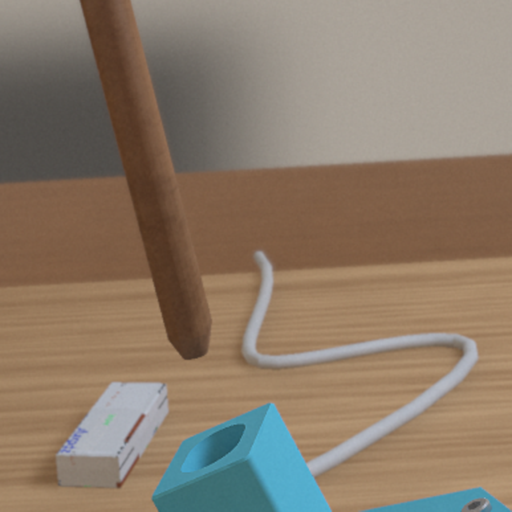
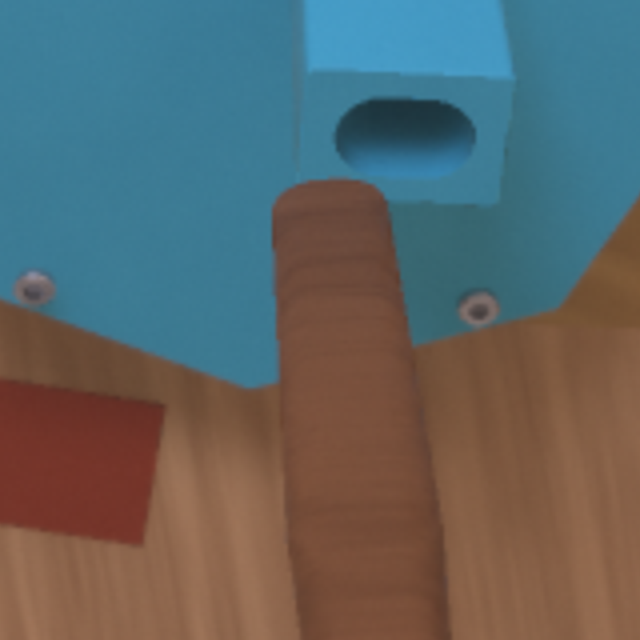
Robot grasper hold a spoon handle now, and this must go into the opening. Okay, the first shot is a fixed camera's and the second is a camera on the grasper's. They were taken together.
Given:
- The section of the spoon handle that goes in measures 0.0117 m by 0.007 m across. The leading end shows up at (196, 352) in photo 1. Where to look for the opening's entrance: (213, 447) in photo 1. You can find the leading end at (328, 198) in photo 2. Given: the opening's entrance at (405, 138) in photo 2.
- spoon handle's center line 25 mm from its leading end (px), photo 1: (158, 205)
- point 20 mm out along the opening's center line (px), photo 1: (153, 338)
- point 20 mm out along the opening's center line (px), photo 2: (417, 258)
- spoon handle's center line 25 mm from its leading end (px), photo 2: (340, 309)
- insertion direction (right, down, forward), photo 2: [0.00, -0.51, 0.86]
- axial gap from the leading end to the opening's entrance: 13 mm
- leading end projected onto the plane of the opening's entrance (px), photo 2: (324, 121)
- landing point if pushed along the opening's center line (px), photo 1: (233, 421)
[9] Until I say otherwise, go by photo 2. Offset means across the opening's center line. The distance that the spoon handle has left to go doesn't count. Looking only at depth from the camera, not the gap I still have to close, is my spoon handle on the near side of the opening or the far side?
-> It's on the near side.
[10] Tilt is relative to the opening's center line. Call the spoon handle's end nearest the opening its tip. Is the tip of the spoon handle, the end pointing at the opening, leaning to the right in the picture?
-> No
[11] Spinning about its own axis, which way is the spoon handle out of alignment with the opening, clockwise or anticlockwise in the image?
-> It's out anticlockwise.
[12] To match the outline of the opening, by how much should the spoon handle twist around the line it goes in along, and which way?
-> Clockwise, 7°.
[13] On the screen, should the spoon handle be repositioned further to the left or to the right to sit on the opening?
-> It should be repositioned further to the right.
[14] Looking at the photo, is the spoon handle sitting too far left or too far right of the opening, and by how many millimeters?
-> Too far left, 8 mm
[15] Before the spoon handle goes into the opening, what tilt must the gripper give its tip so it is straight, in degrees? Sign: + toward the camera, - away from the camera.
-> +14°
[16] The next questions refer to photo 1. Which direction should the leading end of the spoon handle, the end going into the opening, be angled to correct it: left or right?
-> right
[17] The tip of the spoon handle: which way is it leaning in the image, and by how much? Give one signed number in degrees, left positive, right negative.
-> 13°
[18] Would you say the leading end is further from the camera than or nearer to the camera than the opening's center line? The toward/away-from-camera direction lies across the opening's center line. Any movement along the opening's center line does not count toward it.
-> further
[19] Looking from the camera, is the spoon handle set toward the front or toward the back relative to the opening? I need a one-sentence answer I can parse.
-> It is set toward the back.
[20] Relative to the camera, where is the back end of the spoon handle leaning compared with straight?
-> Toward the camera
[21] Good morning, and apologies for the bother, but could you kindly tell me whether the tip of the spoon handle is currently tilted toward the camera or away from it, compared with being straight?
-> Away
